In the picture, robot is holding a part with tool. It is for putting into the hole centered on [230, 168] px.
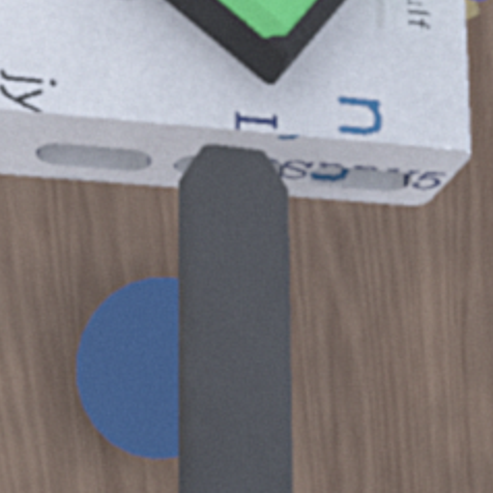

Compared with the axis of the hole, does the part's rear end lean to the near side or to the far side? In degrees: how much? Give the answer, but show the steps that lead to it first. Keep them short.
Leading end at (233, 152)
30 mm back along its center line: (235, 424)
If it were straight, that would be at (235, 424)
The difference has a component of 0.2 px to the near side
At about 1.82 px/mm, that's 0.2 / 1.82 = 0.1 mm
Its rear end leans asin(0.1 / 30) = 0° that way
=> 0 degrees

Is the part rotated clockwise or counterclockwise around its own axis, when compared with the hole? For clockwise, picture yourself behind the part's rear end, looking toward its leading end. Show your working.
Across its leading end, its midline runs from (200, 147) to (265, 155)
Matched to the hole, that would run from (200, 149) to (266, 154)
So it's rolled about 4° clockwise
=> Clockwise

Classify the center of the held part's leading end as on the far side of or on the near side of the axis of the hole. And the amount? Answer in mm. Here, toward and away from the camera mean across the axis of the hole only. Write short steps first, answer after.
Leading end at (233, 152), hole at (230, 168)
Gap along the axis ≈ 4.0 mm
Pushed straight in, it lands at (233, 117)
Its miss has a component of 51.2 px to the near side
Scale that way ≈ 4.1 px/mm
Offset = 51.2 / 4.1 = 12.5 mm
=> Near side, 12.5 mm

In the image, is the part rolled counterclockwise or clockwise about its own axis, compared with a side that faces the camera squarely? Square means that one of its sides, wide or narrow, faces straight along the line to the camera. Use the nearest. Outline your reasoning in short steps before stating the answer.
Across its leading end, its midline runs from (200, 147) to (265, 155)
Square to the camera, that would run from (199, 152) to (267, 151)
So it's rolled about 16° clockwise
=> Clockwise
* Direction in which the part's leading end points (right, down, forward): [-0.01, -0.99, 0.13]
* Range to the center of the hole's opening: 12.6 cm
